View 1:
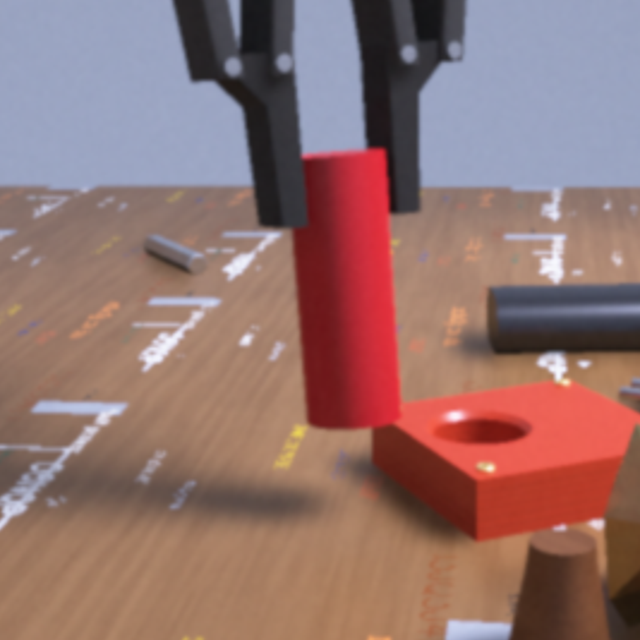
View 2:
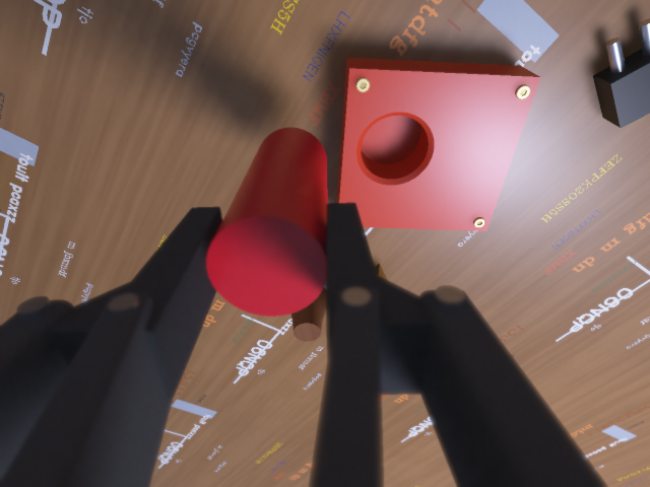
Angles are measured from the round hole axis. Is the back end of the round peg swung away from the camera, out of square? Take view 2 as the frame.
No
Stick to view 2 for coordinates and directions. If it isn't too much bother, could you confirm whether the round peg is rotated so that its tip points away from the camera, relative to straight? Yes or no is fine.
Yes
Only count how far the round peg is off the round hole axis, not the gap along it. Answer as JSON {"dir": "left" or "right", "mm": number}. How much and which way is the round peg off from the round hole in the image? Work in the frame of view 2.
{"dir": "left", "mm": 43}
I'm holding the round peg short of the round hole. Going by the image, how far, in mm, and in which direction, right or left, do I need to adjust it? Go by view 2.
43 mm, right
